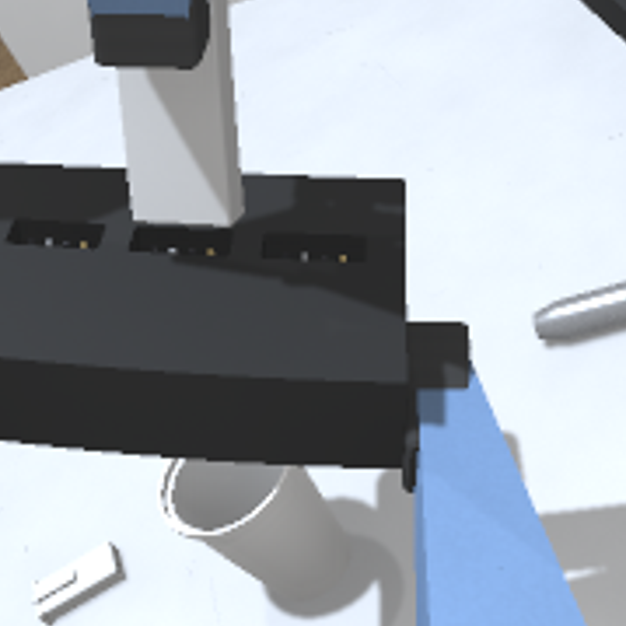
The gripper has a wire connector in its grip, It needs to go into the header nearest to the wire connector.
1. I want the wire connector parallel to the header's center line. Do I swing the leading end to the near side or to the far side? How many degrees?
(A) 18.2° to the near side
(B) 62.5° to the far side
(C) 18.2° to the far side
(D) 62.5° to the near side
C
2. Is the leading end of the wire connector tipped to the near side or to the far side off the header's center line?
Near side
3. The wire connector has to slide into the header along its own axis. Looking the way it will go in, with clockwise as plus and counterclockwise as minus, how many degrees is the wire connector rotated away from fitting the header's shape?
+10.6°
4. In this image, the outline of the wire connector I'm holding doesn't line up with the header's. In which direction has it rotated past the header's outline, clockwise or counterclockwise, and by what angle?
Clockwise, 10.6°.
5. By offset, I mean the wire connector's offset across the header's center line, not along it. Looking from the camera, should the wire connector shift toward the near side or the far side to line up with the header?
Far side
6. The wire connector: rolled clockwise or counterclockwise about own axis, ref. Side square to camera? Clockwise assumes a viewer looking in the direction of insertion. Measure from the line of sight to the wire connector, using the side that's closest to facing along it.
Clockwise
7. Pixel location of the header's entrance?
(181, 240)
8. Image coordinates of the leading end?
(188, 218)
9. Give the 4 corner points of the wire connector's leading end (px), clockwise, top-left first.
(132, 222), (149, 208), (245, 213), (231, 227)
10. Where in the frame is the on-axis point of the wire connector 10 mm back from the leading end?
(180, 138)
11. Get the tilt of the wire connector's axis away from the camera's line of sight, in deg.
70.3
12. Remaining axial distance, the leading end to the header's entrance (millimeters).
6.1 mm
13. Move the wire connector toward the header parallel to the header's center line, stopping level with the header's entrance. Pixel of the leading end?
(193, 256)
